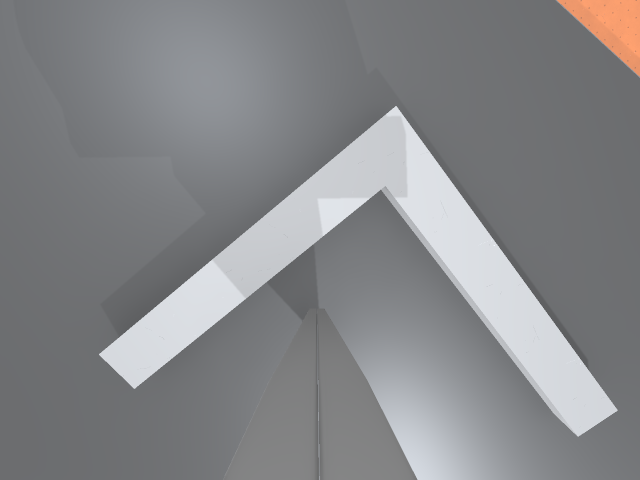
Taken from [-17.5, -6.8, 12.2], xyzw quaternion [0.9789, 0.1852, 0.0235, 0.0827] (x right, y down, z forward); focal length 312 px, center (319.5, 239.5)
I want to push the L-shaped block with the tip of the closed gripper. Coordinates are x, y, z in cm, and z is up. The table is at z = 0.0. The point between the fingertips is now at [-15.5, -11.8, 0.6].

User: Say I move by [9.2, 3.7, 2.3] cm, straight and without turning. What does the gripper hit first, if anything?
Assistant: Nothing

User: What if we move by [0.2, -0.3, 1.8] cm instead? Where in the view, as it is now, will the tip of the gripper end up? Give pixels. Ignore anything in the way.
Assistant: [318, 357]

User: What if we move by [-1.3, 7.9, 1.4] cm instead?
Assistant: [370, 107]

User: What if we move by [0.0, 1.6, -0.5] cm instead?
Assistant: [331, 283]

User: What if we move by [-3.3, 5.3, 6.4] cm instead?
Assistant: [248, 136]

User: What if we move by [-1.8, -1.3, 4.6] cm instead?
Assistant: [235, 424]
